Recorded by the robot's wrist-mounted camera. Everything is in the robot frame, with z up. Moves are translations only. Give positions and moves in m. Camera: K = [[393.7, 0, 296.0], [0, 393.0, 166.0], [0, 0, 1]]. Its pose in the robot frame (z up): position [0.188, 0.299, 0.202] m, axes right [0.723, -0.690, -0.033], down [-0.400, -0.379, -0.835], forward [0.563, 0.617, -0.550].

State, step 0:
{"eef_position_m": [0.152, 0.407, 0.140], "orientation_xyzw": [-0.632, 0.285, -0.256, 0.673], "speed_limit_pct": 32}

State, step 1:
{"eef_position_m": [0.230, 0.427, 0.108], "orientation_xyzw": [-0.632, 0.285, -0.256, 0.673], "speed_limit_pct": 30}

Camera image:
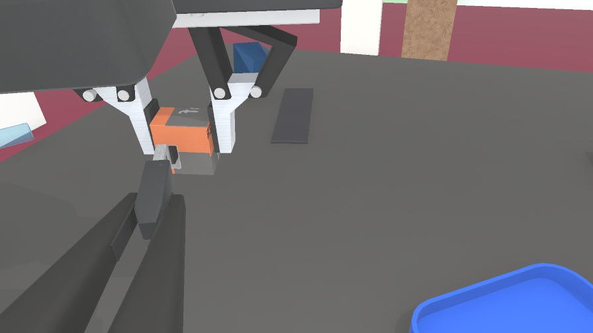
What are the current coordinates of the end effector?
[0.230, 0.427, 0.108]
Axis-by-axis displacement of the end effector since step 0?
[0.078, 0.020, -0.032]
